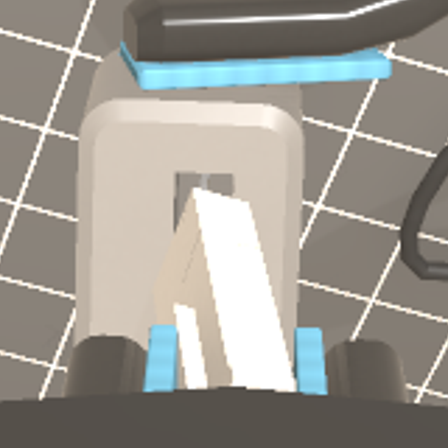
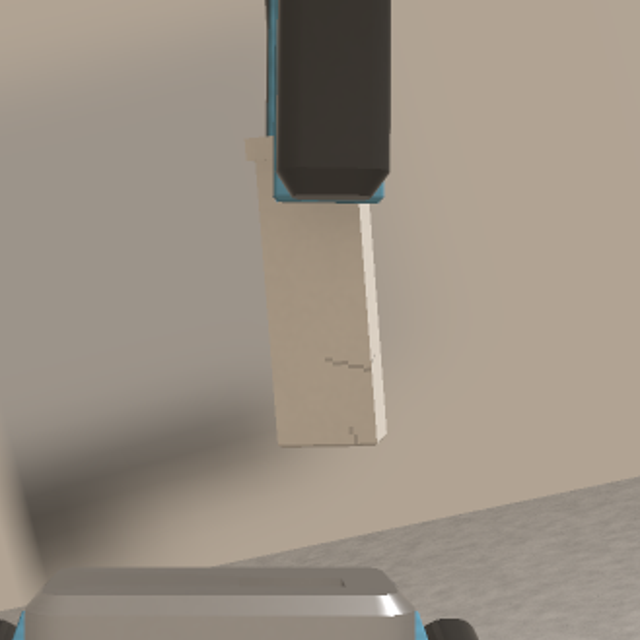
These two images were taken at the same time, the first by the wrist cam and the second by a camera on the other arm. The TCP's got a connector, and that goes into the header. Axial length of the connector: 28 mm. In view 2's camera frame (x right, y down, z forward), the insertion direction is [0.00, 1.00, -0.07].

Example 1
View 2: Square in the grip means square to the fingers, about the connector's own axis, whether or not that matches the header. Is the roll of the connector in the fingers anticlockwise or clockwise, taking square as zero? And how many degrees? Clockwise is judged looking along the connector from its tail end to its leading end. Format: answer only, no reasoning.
Clockwise, 20 degrees
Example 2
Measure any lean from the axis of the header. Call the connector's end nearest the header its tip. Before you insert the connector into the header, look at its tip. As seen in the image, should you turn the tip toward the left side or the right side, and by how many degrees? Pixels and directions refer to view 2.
The left side, 4 degrees
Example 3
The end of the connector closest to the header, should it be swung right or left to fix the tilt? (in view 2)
It should be swung left.
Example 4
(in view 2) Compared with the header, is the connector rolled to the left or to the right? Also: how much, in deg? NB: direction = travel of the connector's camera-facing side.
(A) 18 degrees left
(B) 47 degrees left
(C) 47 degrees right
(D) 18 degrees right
A
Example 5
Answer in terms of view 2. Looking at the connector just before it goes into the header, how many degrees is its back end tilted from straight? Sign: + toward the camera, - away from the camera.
+8°
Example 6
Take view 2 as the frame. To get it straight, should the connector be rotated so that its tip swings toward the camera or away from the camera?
Toward the camera
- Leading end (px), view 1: [199, 244]
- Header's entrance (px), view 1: [202, 226]
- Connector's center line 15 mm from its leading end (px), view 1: [220, 349]
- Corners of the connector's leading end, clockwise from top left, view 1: [192, 185], [247, 201], [207, 302], [152, 287]
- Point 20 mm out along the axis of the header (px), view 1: [194, 335]
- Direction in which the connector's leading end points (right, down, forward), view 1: [-0.11, -0.29, 0.95]
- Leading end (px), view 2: [332, 442]
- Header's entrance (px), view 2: [291, 582]
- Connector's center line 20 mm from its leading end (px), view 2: [315, 221]
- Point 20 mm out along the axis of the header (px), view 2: [290, 358]
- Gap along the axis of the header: 12.4 mm
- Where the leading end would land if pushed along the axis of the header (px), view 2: [333, 582]
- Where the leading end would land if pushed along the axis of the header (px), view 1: [204, 183]
